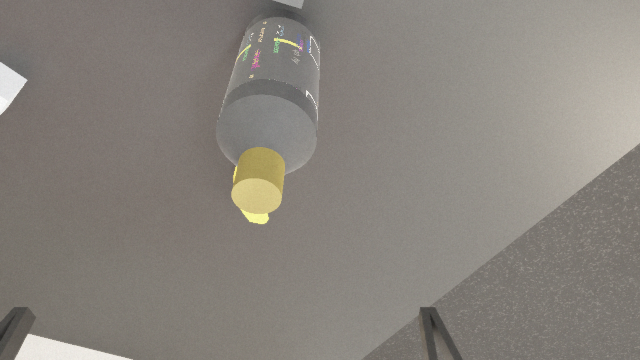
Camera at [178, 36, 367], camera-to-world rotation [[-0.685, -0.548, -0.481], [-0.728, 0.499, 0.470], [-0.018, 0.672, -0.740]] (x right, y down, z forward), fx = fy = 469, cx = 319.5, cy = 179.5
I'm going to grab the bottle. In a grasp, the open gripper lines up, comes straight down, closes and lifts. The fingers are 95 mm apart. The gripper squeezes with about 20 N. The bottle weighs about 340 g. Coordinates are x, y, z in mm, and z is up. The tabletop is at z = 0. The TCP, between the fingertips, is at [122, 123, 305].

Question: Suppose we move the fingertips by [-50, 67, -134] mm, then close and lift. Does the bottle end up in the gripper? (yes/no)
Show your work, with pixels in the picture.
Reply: Open fingertips: [175, 185] and [340, 184]
Their height above the table: 170 mm
Way in: clear.
The fingers overlap it by 10 mm from their tips.
Width at the pads: 27 mm
Once gripped, the pads press on it head-on.
Weight: about 340 g
Center of mass: [273, 94], 1 mm horizontally from the middle of where it's gripped
The pads can hold that.
Answer: yes
